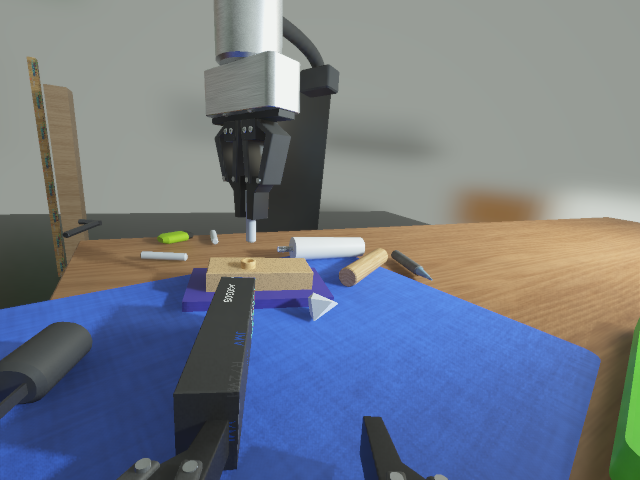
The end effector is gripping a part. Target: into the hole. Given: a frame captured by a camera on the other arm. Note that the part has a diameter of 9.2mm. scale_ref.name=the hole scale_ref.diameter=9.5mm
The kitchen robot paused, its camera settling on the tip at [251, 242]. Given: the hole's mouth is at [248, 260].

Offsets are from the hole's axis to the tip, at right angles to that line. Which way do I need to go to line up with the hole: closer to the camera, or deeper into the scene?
Closer to the camera.
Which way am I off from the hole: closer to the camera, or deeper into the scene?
Deeper into the scene.
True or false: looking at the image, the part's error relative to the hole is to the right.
True
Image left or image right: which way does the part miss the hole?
Image right
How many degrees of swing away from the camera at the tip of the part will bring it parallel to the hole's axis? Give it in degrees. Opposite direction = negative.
4.0
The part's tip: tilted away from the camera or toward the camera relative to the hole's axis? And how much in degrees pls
4.0° toward
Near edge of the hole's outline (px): [248, 262]
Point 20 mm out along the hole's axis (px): [248, 240]
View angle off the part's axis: 77.1°
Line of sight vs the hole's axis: 69.7°
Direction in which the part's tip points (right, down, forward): [-0.04, 0.98, 0.21]
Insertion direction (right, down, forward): [-0.10, 0.96, 0.27]
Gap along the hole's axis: 15.6 mm
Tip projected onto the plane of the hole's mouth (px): [250, 257]
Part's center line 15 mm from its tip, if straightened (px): [251, 227]
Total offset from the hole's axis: 9.7 mm
